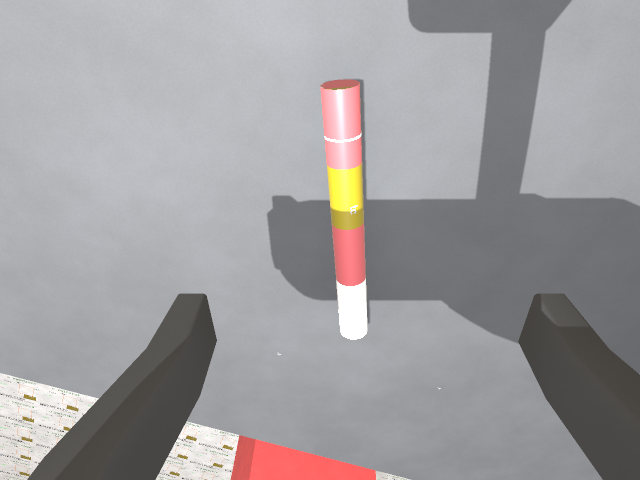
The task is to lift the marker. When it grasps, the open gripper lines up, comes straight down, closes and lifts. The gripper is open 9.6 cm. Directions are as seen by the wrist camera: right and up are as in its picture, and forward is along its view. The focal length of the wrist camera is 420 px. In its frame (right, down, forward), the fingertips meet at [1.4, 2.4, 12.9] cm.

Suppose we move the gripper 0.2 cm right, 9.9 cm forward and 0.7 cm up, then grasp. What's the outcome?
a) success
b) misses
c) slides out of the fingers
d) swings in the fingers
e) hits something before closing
a

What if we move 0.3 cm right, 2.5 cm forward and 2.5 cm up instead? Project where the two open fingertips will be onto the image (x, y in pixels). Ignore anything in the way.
[237, 239] and [499, 238]

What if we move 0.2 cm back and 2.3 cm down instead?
[210, 394] and [528, 397]

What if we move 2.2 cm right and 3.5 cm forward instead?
[291, 302] and [539, 302]

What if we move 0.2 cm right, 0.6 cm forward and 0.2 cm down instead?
[221, 321] and [521, 321]
